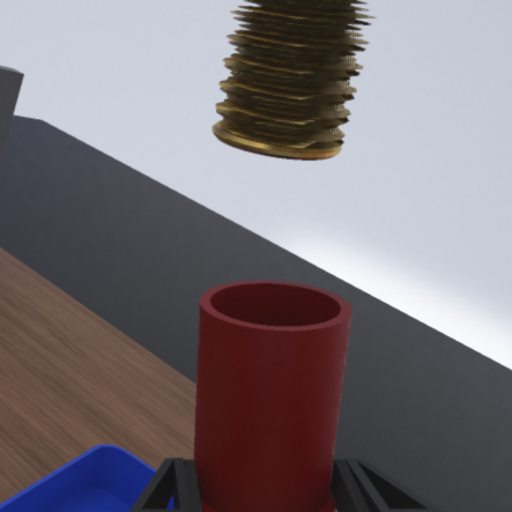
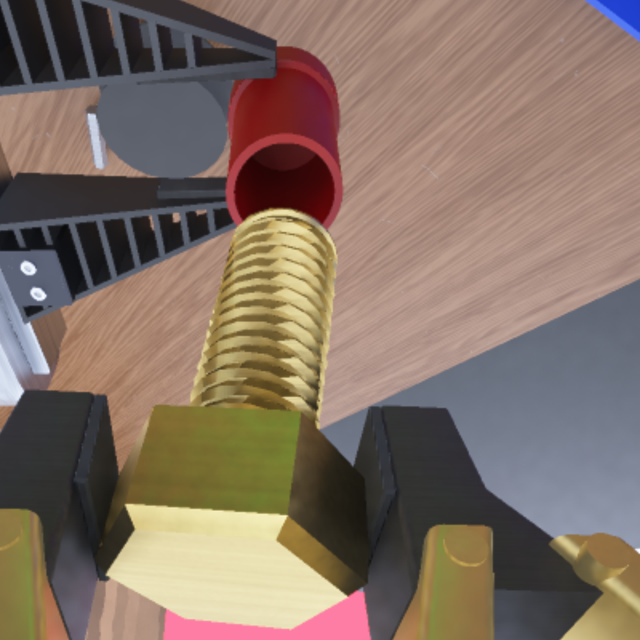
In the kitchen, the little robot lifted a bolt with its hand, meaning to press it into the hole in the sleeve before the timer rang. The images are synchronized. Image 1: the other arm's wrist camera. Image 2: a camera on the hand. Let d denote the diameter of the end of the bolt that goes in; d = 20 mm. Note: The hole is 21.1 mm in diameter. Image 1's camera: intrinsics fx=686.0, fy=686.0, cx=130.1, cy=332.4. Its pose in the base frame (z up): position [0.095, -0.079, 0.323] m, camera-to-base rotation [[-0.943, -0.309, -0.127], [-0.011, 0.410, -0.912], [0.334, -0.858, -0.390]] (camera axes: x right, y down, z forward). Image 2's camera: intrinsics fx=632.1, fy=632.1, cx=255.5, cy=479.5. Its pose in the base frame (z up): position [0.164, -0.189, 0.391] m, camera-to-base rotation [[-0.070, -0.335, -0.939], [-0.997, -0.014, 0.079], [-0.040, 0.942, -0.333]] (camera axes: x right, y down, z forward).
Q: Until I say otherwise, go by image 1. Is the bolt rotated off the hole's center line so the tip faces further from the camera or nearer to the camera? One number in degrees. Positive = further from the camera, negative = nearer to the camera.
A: 6
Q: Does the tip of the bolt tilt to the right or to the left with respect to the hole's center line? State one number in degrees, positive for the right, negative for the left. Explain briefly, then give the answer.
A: Tip at [275, 142]
10 mm back along its center line: [289, 72]
If it were straight, that would be at [280, 71]
The difference has a component of 9.4 px to the right
At about 7.11 px/mm, that's 9.4 / 7.11 = 1.3 mm
Its rear end leans asin(1.3 / 10) = 7° that way, so its tip points to the left
Answer: -7
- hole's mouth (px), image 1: [274, 303]
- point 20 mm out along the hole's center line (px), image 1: [284, 180]
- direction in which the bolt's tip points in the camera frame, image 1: [-0.11, 0.87, 0.49]
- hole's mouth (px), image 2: [284, 195]
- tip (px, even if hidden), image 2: [283, 254]
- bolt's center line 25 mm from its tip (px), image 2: [265, 355]
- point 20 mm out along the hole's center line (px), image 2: [284, 247]
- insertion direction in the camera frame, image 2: [0.02, -0.77, 0.63]
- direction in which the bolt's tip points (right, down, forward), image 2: [0.14, -0.84, 0.53]
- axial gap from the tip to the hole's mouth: 25.5 mm
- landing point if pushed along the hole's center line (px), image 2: [283, 186]
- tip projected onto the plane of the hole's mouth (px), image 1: [262, 303]
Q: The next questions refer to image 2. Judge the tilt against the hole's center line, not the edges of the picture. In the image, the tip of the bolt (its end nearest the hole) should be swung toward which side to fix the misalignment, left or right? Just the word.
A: left
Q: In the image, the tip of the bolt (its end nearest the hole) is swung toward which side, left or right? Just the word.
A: right
